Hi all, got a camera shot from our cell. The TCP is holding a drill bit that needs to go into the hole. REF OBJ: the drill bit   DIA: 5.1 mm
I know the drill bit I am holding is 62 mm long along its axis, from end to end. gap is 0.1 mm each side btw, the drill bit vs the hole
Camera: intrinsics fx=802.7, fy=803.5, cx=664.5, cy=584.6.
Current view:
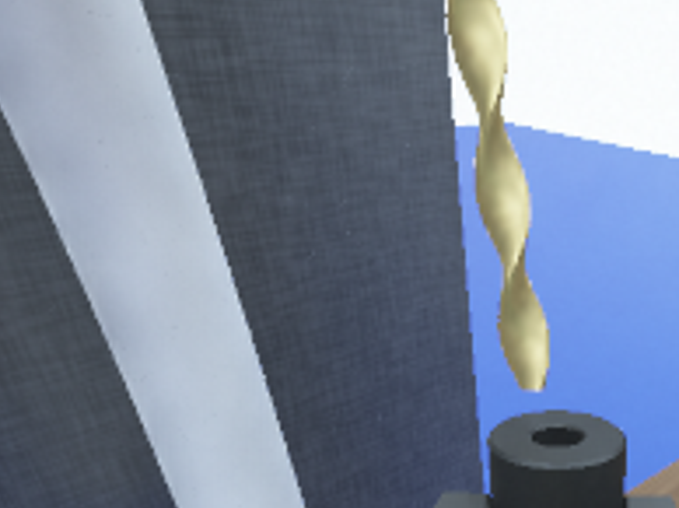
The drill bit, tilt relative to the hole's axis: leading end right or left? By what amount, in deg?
Right, 7 deg
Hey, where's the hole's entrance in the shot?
(557, 435)
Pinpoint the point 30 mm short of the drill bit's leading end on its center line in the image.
(479, 45)
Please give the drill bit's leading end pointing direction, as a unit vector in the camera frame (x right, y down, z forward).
[0.09, 0.91, 0.40]
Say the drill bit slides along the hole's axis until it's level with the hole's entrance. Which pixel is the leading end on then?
(533, 423)
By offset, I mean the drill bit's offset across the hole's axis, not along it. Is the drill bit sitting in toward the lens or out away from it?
out
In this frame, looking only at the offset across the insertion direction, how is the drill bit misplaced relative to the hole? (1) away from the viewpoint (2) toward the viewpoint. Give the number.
1
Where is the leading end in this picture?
(532, 387)
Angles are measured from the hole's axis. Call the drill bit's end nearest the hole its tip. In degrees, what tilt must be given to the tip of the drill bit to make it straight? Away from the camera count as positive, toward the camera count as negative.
+11°
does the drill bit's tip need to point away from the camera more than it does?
yes
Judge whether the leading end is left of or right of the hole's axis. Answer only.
Left
